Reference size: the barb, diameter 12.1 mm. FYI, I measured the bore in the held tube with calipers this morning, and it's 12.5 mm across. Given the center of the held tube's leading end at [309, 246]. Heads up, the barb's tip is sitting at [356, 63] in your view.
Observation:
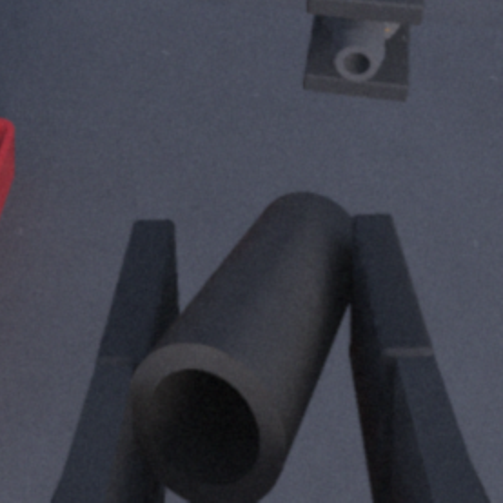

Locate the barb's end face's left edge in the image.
[335, 61]
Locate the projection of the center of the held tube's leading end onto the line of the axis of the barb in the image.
[340, 257]
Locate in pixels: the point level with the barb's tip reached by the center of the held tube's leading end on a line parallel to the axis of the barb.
[334, 54]
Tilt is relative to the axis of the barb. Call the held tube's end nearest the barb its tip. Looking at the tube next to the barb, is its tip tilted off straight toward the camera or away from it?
Its tip is tilted off away from the camera.
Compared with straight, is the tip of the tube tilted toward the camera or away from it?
The tip is tilted 23° away from the camera.
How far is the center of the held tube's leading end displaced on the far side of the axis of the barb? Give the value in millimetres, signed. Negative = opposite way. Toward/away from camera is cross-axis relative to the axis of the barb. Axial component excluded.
-1.7
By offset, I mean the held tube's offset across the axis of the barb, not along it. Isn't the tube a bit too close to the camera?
Yes
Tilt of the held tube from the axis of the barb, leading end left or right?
Right
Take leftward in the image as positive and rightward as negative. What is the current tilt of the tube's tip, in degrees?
-11°
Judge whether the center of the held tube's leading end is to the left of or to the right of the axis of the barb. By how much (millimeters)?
Left, 5.1 mm
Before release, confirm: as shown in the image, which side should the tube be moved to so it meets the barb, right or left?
Right
